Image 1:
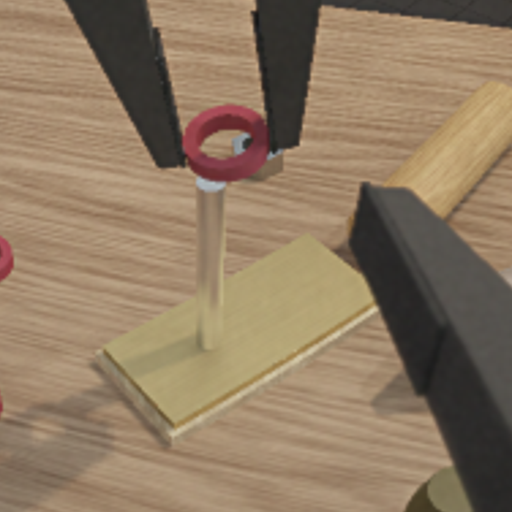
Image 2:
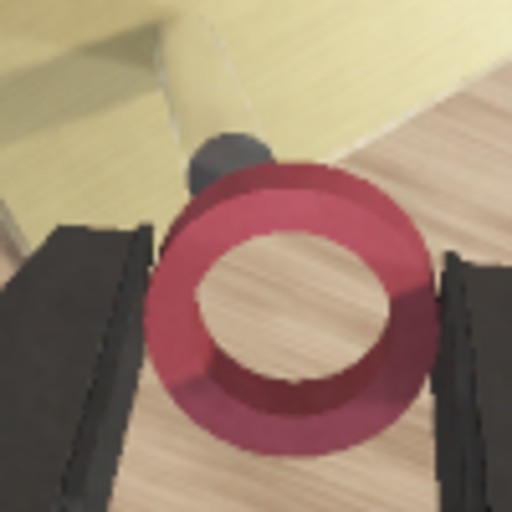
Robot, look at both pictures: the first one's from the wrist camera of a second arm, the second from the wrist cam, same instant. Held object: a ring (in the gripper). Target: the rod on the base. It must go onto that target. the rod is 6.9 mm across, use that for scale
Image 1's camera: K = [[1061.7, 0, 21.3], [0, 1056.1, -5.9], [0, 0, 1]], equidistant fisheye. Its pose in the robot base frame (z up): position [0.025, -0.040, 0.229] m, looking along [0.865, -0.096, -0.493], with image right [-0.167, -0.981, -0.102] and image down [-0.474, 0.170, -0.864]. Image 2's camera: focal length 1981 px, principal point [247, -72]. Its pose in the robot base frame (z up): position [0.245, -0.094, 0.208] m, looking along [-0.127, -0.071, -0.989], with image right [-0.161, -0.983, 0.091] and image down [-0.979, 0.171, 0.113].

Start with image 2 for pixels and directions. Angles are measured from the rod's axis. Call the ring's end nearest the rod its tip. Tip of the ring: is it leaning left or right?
Right.
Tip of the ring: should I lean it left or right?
Left.
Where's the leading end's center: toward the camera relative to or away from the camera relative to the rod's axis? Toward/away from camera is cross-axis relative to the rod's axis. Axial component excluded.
away
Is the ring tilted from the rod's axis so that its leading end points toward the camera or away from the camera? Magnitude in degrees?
5 deg toward
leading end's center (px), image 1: [227, 150]
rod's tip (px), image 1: [211, 182]
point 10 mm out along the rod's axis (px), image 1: [211, 149]
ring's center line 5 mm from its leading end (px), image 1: [225, 136]
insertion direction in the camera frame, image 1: [0.10, 0.86, 0.49]
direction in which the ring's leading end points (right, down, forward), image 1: [0.25, 0.76, 0.60]
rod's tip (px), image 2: [233, 177]
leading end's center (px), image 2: [294, 292]
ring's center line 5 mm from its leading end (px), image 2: [291, 324]
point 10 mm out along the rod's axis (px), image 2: [245, 212]
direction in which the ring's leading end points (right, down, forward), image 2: [0.06, -0.26, 0.96]
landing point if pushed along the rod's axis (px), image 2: [274, 240]
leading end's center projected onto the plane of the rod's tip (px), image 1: [227, 193]
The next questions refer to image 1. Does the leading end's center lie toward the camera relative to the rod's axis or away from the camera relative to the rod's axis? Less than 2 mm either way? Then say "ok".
toward
